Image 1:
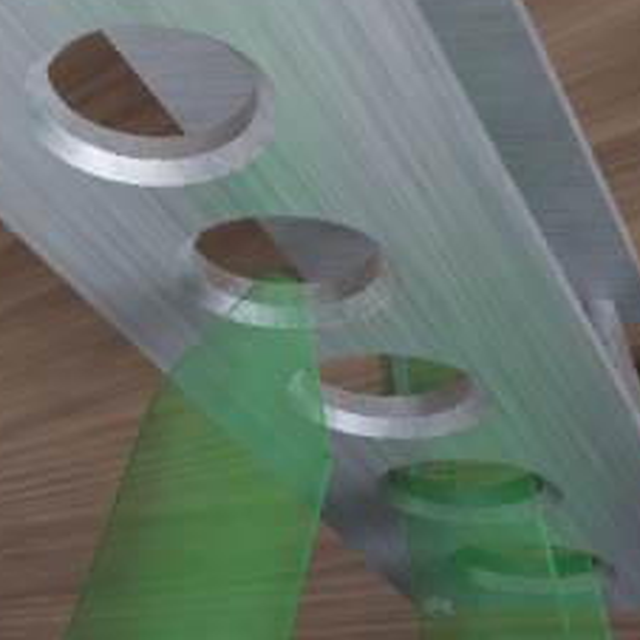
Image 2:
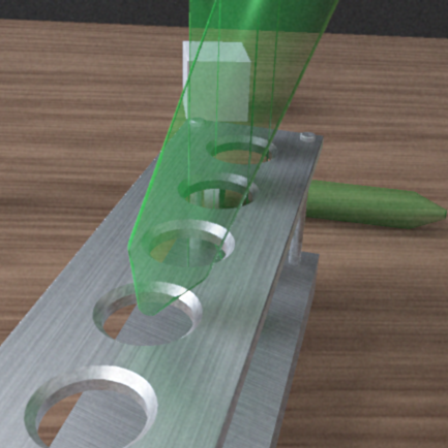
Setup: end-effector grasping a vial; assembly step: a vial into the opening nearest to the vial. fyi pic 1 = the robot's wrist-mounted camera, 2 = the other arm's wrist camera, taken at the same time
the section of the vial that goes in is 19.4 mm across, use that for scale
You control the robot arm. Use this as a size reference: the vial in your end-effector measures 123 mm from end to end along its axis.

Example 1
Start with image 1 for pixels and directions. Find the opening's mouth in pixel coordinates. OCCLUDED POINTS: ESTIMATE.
(284, 276)
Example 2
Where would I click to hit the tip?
(284, 283)
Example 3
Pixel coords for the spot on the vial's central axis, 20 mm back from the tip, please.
(233, 447)
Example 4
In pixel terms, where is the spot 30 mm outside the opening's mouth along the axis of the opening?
(305, 554)
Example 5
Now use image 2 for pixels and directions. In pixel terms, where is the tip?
(148, 308)
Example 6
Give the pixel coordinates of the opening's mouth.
(148, 311)
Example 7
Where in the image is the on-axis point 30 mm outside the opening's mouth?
(144, 200)
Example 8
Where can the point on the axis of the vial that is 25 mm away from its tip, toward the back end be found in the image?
(180, 231)
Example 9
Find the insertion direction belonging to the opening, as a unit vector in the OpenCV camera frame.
[-0.06, 0.83, 0.56]
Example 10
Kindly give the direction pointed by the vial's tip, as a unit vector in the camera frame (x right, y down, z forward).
[-0.37, 0.70, 0.61]
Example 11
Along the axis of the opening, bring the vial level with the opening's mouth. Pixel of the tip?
(148, 311)
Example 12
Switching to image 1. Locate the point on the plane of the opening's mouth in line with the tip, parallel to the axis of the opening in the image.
(283, 276)
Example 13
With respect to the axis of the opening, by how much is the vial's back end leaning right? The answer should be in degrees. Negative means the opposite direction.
-19
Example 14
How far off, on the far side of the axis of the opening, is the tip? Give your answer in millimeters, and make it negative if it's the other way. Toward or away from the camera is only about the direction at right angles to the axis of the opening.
0.0
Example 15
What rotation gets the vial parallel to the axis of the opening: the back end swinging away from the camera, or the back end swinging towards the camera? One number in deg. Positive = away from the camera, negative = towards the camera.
-5
